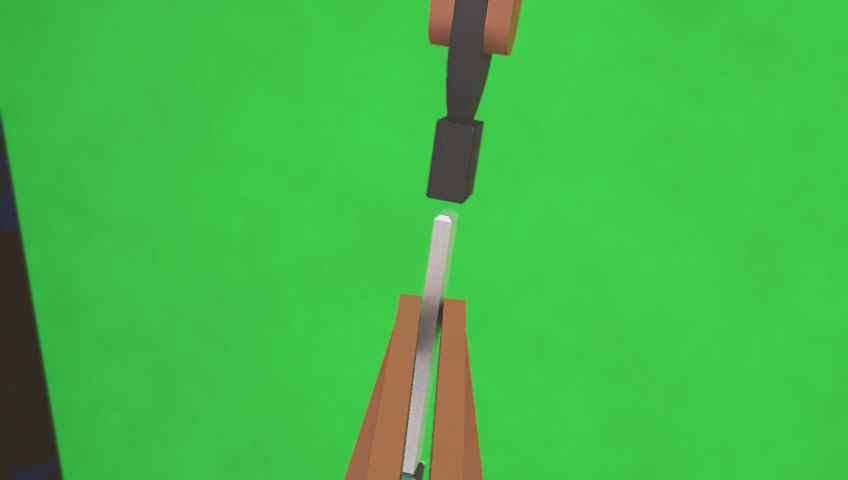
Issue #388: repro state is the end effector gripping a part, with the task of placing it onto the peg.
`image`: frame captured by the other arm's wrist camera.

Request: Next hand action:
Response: It's lined up and straight, so guide it straight on.
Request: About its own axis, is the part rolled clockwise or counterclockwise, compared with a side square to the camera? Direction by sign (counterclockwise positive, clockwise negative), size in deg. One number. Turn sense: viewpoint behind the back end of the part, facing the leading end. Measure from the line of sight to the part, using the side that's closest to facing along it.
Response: -9.4
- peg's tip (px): (447, 212)
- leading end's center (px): (449, 195)
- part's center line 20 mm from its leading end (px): (465, 91)
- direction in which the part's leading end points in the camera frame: [-0.14, 0.95, 0.27]
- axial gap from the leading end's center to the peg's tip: 3 mm
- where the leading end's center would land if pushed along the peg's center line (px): (447, 212)
